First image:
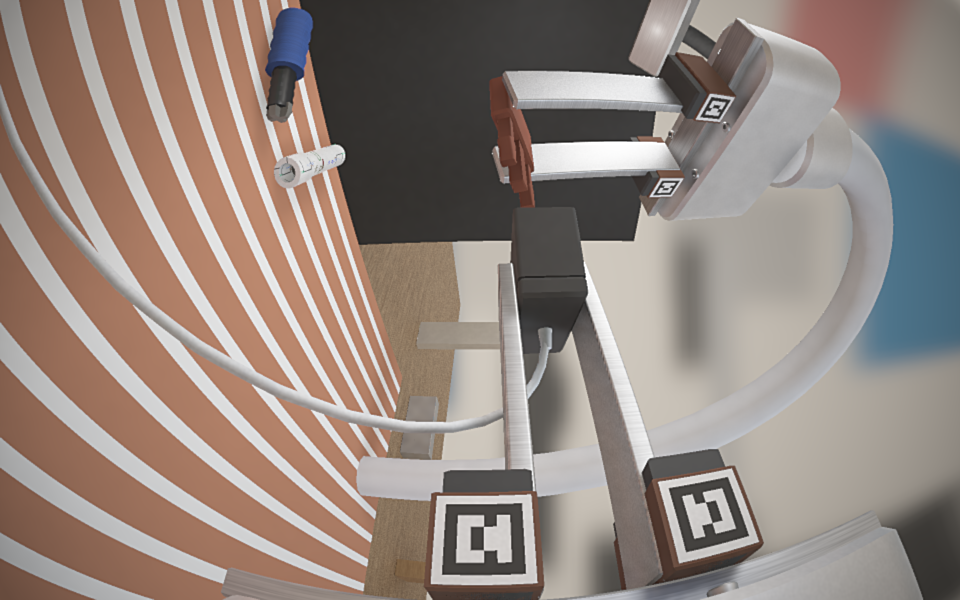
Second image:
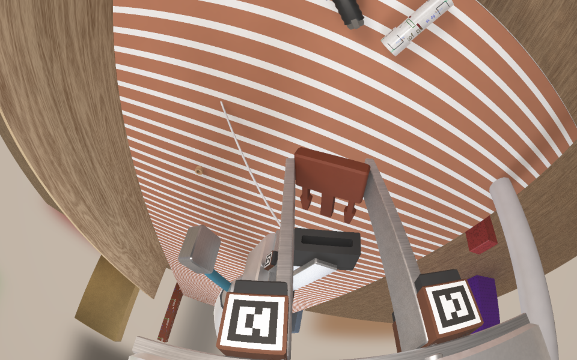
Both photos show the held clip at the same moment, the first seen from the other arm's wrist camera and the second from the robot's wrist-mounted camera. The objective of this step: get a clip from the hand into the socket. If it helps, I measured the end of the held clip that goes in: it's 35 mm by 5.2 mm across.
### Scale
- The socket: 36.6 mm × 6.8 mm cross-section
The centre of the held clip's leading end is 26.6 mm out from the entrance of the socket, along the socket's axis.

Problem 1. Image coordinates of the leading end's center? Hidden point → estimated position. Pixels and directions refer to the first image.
x=518, y=187
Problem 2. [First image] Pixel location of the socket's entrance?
x=537, y=251
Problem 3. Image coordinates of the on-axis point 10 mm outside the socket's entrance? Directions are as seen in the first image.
x=535, y=227
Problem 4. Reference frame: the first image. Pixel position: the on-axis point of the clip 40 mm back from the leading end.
x=511, y=117
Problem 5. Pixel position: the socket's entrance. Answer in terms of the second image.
x=327, y=241
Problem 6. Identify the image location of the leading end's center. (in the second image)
x=326, y=213
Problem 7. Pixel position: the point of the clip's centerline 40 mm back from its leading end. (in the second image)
x=331, y=166
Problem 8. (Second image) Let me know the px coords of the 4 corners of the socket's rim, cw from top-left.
x=302, y=235, x=352, y=239, x=352, y=247, x=301, y=243
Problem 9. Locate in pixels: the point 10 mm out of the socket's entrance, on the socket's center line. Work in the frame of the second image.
x=328, y=234
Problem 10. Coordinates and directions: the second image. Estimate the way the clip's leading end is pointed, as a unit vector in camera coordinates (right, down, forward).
[0.06, 0.70, 0.71]
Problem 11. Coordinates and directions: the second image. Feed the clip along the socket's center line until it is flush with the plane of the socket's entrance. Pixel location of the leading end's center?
x=323, y=235
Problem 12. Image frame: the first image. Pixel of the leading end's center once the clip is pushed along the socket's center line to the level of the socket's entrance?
x=523, y=246
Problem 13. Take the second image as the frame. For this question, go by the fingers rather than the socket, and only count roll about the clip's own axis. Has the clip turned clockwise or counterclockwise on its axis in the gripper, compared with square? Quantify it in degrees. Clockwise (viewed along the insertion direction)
Clockwise, 24°
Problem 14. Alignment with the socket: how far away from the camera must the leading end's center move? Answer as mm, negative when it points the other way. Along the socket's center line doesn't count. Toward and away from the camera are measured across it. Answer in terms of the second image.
-5
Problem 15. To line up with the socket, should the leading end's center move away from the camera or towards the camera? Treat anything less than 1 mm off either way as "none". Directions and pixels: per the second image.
Towards
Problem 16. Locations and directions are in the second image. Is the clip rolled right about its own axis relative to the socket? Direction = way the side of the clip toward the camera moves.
No
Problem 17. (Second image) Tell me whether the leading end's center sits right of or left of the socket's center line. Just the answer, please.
Left
